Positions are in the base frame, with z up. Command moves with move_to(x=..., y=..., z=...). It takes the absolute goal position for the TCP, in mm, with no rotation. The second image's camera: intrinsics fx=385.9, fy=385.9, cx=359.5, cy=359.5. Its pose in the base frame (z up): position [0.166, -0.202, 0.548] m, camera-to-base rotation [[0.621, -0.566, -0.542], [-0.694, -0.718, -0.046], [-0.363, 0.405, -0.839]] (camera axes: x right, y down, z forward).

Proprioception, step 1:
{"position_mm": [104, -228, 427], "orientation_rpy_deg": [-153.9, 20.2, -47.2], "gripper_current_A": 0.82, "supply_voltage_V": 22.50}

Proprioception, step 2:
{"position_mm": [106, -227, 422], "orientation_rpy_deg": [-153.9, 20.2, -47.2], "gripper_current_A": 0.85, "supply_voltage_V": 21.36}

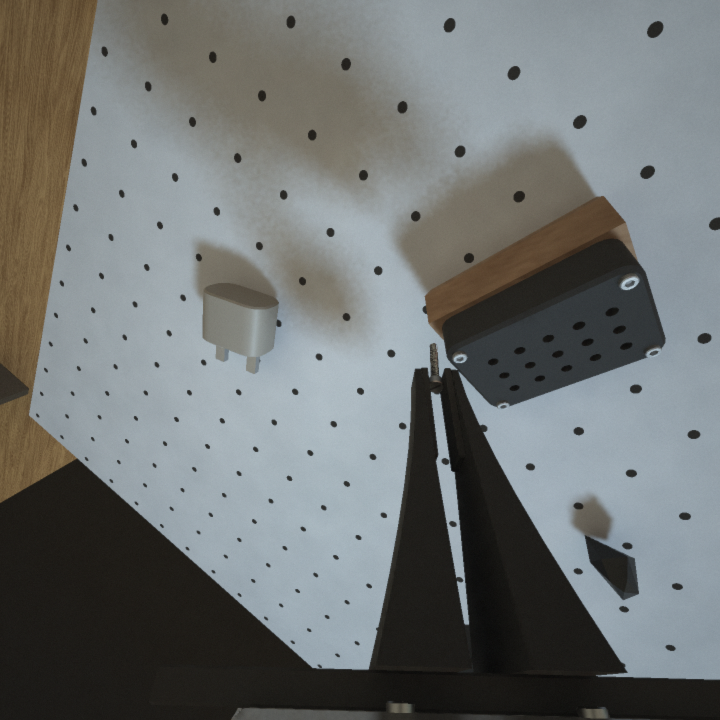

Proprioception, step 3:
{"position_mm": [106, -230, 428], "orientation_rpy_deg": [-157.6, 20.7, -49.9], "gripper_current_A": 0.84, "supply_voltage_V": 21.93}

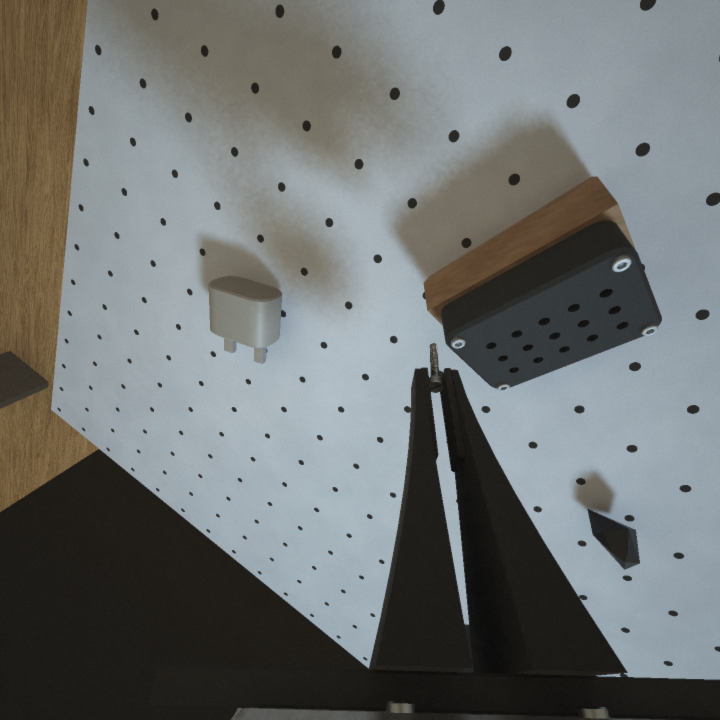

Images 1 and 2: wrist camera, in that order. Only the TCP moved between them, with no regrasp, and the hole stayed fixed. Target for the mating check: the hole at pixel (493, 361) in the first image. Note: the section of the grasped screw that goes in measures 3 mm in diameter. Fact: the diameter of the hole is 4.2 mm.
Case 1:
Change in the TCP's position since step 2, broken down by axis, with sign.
[0, -3, 6]
